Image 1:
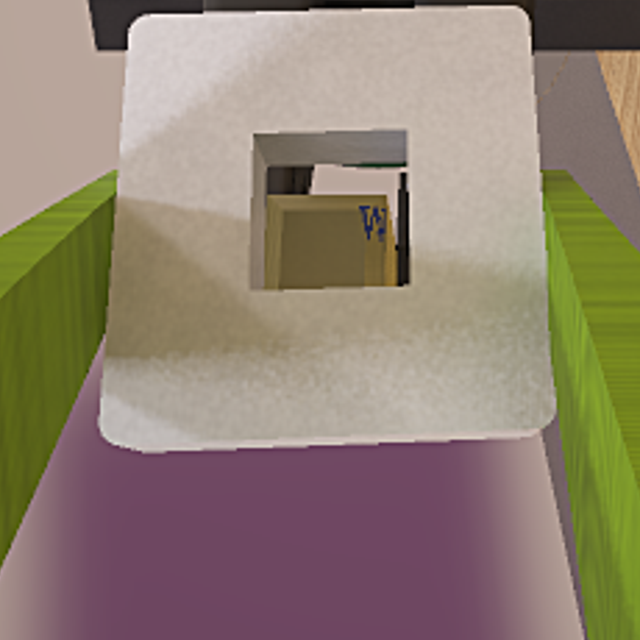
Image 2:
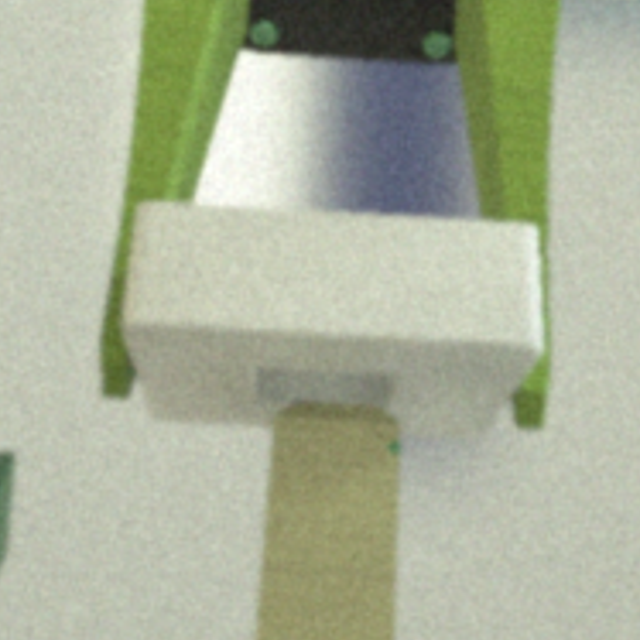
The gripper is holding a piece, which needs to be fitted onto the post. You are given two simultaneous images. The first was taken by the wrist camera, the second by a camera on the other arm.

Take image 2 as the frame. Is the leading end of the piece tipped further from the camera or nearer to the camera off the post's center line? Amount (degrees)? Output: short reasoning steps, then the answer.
Leading end at (324, 389)
10 mm back along its center line: (328, 292)
If it were straight, that would be at (330, 292)
The difference has a component of 0.1 px nearer to the camera
At about 2.93 px/mm, that's 0.1 / 2.93 = 0.0 mm
Its back end leans asin(0.0 / 10) = 0° that way
Final answer: 0 degrees
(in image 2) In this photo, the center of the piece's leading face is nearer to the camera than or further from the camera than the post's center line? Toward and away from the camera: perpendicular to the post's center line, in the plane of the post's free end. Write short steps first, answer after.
Image 2: leading end at (324, 389), post at (337, 413)
Image 1: leading end at (337, 234), post at (322, 251)
Let g be the gap along the axis, d the offset away from image 2's camera, and s the offset to the right in image 2
s ≈ -1.6 mm
In image 2 it looks 2.2 mm out along the axis: 0.98 g - 0.22 d = 2.2
In image 1 it looks 0.8 mm out along the axis: 0.21 g - 0.88 d + 0.43 s = 0.8
Solving: g = 2.0 mm, d = -1.2 mm
Final answer: nearer
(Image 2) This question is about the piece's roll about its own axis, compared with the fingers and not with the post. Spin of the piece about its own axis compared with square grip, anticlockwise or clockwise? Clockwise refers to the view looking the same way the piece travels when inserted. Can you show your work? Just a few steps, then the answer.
Across its leading end, its midline runs from (136, 378) to (511, 400)
Square in the fingers, that would run from (137, 379) to (512, 398)
So it's rolled about 2° anticlockwise
Final answer: anticlockwise
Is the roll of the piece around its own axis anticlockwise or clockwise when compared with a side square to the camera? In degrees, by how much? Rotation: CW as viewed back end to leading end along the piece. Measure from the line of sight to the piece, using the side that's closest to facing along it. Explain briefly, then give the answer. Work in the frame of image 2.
Across its leading end, its midline runs from (136, 378) to (511, 400)
Square to the camera, that would run from (136, 379) to (512, 398)
So it's rolled about 2° anticlockwise
Final answer: 2 degrees anticlockwise
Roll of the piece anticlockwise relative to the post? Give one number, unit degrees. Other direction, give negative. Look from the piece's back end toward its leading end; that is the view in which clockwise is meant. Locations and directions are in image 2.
2
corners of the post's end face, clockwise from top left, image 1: (283, 209), (366, 209), (364, 295), (278, 295)
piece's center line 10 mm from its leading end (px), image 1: (331, 211)
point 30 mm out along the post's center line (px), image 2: (353, 143)
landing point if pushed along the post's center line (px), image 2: (322, 409)
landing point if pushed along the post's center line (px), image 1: (338, 238)
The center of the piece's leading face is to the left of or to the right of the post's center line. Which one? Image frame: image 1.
right
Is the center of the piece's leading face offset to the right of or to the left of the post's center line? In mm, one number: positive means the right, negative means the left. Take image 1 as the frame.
1.5
